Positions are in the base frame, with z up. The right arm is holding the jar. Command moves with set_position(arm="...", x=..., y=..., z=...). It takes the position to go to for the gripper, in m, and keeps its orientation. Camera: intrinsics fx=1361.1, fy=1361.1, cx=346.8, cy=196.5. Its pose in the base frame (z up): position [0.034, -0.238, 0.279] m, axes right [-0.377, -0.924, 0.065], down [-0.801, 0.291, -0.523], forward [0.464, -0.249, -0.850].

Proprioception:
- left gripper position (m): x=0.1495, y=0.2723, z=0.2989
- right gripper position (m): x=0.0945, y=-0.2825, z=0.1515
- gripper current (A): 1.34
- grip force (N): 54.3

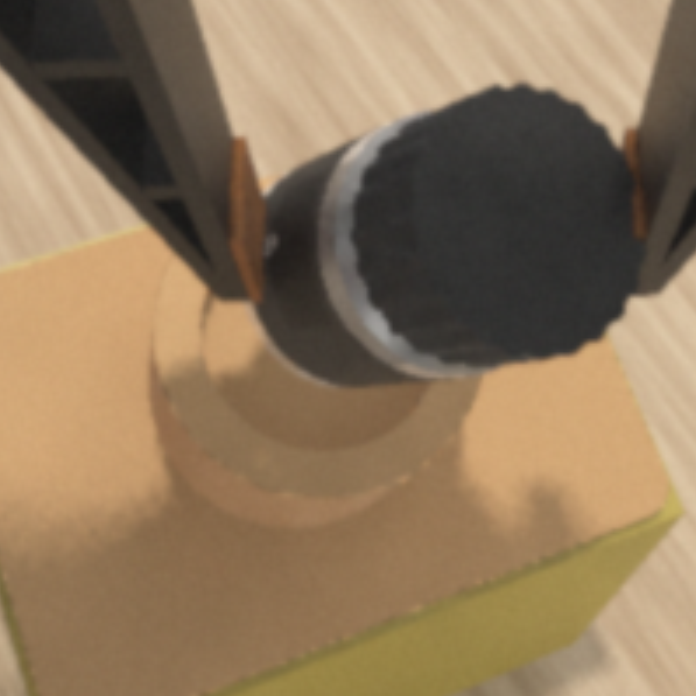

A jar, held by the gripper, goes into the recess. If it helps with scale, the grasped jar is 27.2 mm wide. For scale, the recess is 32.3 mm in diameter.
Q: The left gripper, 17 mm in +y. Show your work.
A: Now at x=0.1495, y=0.2723, z=0.2989
Move by x=0.0000, y=0.0170, z=0.0000
x: 0.1495 + 0.0000 = 0.1495
y: 0.2723 + 0.0170 = 0.2893
z: 0.2989 + 0.0000 = 0.2989
Final answer: set_position(arm="left", x=0.1495, y=0.2893, z=0.2989)
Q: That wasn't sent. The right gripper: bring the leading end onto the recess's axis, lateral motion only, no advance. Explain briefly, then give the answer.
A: Now at x=0.0945, y=-0.2825, z=0.1515
Move by x=-0.0018, y=-0.0003, z=-0.0004
x: 0.0945 - 0.0018 = 0.0927
y: -0.2825 - 0.0003 = -0.2828
z: 0.1515 - 0.0004 = 0.1511
Final answer: set_position(arm="right", x=0.0927, y=-0.2828, z=0.1511)
